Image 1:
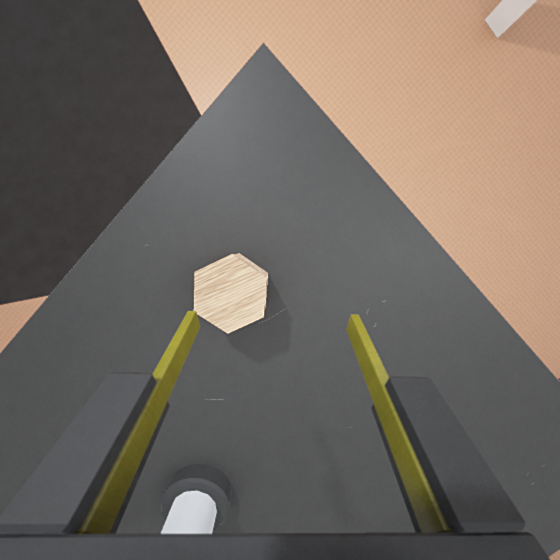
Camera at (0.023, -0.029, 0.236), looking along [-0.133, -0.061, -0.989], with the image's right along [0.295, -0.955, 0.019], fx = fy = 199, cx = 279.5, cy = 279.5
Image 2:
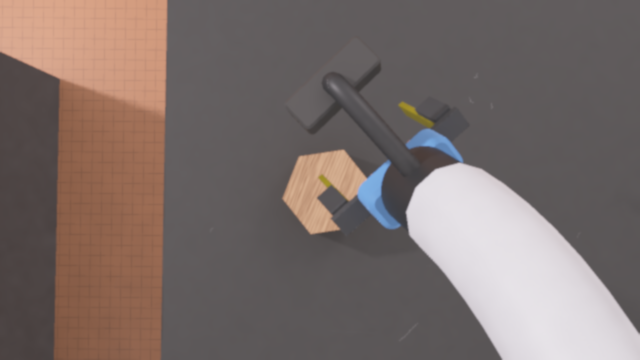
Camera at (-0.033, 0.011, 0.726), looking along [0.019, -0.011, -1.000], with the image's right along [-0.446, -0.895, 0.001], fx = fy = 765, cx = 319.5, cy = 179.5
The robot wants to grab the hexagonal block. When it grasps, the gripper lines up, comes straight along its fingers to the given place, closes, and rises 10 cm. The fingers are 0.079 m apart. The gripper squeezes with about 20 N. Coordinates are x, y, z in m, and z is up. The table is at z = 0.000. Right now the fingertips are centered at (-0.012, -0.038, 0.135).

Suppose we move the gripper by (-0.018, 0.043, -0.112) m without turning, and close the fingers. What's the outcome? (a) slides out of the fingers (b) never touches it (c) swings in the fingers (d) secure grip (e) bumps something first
d

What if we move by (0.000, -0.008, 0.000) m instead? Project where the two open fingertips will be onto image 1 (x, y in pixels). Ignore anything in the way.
(213, 322) and (361, 325)

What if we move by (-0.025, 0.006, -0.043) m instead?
(204, 328) and (309, 330)

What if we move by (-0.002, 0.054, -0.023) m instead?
(126, 284) and (253, 287)

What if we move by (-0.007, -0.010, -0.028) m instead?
(227, 317) and (343, 320)
